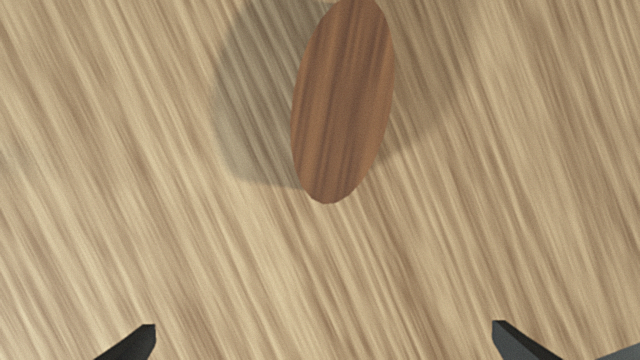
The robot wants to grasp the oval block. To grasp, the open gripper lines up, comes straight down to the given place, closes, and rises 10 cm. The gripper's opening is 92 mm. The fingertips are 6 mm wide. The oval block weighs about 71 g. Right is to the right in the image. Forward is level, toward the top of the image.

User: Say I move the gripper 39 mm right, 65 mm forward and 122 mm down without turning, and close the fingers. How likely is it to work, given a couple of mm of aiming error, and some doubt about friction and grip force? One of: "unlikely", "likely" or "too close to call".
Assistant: unlikely

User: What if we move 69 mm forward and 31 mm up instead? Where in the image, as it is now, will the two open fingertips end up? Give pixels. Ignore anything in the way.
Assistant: (83, 62) and (566, 55)

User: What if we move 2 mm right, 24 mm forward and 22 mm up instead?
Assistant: (127, 274) and (540, 270)
